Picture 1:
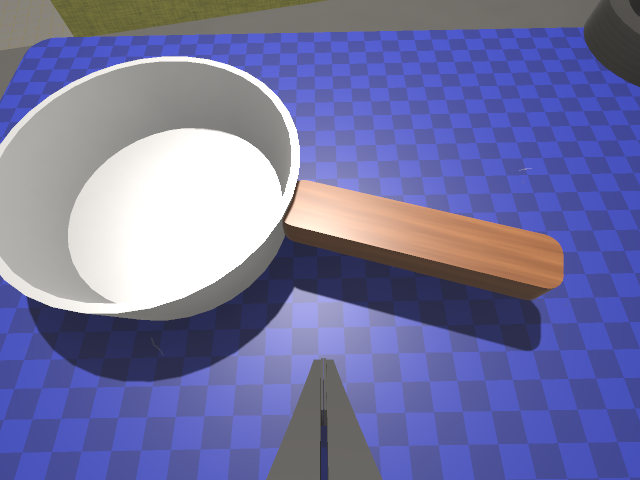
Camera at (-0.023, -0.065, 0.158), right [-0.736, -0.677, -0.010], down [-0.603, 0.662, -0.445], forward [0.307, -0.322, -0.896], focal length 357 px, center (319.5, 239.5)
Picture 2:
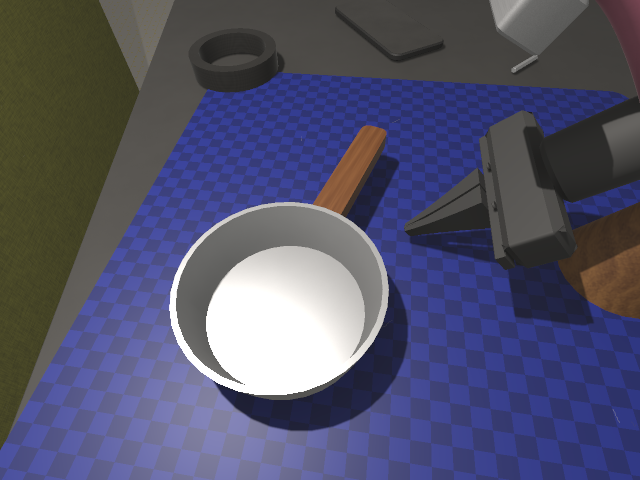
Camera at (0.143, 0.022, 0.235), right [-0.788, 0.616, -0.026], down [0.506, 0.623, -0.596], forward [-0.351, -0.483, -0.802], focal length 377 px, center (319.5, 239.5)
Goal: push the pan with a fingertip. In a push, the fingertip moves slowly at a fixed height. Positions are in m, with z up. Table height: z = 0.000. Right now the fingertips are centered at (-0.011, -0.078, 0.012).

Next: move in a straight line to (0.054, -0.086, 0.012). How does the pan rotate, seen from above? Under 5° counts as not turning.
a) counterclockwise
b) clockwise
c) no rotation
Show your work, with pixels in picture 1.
The push goes from (323, 365) to (230, 249).
In picture 1, it goes mostly up.
The center of mass is at (184, 199).
The push's line passes through the center of mass.
Pushing up, through the center of mass, slides it with almost no turn.
Answer: c

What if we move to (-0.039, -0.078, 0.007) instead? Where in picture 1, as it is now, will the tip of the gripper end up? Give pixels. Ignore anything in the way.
(379, 421)

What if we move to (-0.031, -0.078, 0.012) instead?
(364, 404)
